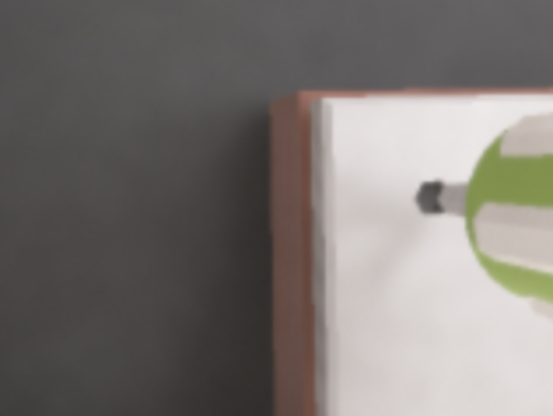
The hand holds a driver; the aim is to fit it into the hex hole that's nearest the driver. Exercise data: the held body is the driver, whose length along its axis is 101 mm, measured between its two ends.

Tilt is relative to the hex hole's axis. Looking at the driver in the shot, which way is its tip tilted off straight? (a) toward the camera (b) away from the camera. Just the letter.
b
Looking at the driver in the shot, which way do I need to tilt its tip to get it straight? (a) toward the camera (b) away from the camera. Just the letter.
a
